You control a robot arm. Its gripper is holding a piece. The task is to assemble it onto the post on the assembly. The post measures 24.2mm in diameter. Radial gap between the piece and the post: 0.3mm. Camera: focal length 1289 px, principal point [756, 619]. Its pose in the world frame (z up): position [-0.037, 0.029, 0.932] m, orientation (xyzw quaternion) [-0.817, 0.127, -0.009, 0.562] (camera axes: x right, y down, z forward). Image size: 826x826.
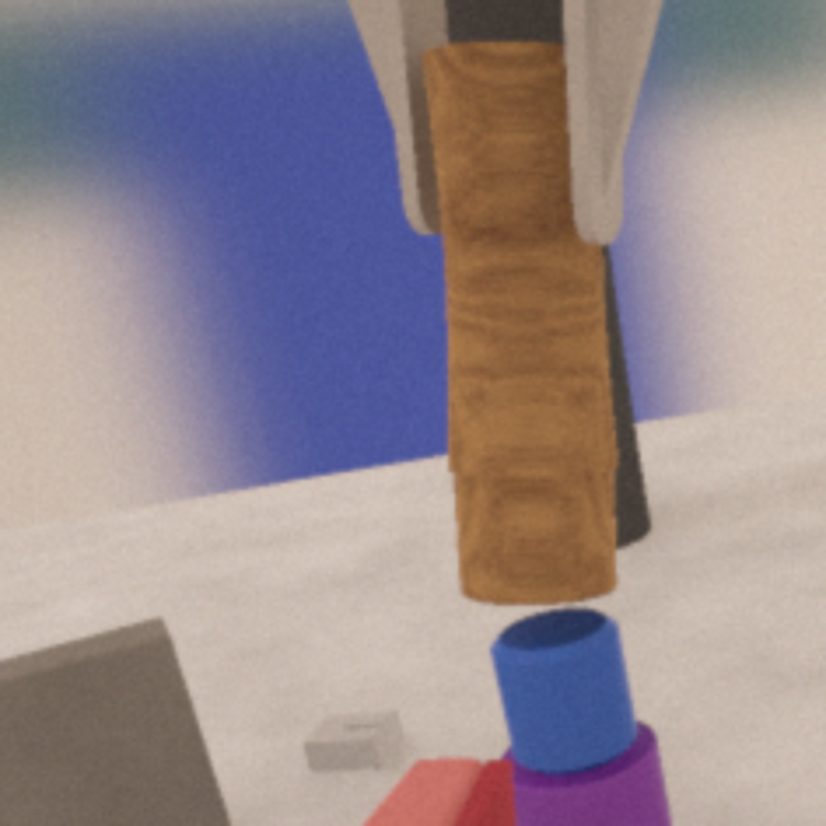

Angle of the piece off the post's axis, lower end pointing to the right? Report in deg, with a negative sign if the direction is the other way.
-9
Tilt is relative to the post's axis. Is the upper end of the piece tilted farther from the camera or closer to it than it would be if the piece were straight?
farther
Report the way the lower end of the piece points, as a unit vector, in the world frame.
[-0.15, -0.11, -0.98]
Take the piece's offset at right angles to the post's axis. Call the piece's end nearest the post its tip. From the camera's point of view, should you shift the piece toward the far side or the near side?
The near side
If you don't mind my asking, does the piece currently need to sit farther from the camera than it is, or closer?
closer
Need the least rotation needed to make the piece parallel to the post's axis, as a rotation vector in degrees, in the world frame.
[6, -9, 0]
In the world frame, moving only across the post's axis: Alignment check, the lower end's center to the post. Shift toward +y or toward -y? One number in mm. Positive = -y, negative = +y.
6.9
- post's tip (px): [552, 628]
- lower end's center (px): [539, 589]
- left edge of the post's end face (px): [498, 638]
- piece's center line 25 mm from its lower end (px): [533, 456]
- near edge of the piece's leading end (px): [544, 606]
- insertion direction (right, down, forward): [0.13, 0.92, 0.37]
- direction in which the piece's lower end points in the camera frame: [0.01, 0.97, 0.23]
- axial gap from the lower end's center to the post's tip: 5.6 mm
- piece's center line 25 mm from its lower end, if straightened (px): [513, 460]
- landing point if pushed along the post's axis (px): [544, 616]
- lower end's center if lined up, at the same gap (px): [547, 599]
